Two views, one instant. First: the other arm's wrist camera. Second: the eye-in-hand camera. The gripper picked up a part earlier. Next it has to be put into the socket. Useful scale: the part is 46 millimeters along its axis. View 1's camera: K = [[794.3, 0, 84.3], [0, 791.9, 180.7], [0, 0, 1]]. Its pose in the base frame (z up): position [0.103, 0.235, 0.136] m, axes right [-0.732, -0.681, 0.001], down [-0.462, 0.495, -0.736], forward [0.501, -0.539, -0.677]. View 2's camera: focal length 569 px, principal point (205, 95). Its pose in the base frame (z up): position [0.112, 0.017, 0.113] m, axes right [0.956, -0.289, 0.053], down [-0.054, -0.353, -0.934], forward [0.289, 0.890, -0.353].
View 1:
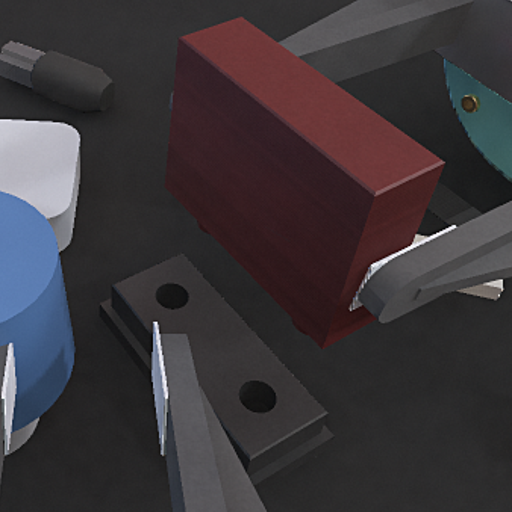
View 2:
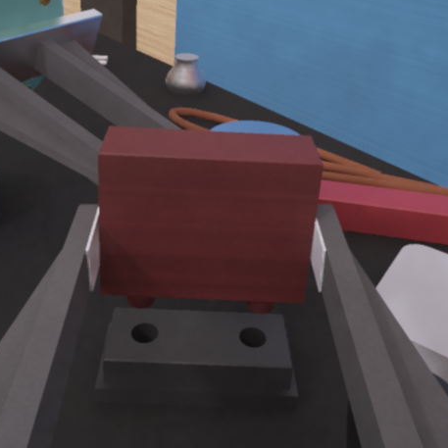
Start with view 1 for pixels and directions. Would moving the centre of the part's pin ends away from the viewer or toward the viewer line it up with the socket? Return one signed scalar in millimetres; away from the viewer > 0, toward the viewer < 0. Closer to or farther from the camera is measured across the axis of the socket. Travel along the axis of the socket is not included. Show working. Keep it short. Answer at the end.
View 1: leading end at (258, 271), socket at (212, 343)
View 2: leading end at (200, 303), socket at (198, 335)
Let g be the gap along the axis, d the offset away from view 1's camera, and s the offset to the right in view 1
s ≈ 6.5 mm
In view 1 it looks 16.6 mm out along the axis: 0.6 g + 0.8 d - 0.02 s = 16.6
In view 2 it looks 7.7 mm out along the axis: 0.72 g - 0.49 d - 0.49 s = 7.7
Solving: g = 19.4 mm, d = 6.3 mm
Answer: -6.3
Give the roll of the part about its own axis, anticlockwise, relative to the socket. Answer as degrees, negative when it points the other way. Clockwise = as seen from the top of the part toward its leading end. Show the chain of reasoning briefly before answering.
Across its leading end, its midline runs from (203, 215) to (322, 335)
Matched to the socket, that would run from (203, 215) to (322, 335)
So it's rolled about 0°
Answer: 0
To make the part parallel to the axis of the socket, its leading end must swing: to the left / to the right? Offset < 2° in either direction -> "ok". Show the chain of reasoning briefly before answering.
Leading end at (258, 271)
30 mm back along its center line: (283, 162)
If it were straight, that would be at (283, 163)
The difference has a component of 0.0 px to the right
At about 5.63 px/mm, that's 0.0 / 5.63 = 0.0 mm
Its top leans asin(0.0 / 30) = 0° that way
Answer: ok
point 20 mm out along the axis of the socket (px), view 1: (223, 284)
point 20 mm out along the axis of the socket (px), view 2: (202, 277)
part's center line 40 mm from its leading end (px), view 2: (209, 166)
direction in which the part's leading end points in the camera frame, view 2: [-0.05, 0.93, 0.35]
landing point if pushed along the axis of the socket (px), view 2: (197, 360)
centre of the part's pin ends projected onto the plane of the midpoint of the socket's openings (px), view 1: (246, 327)
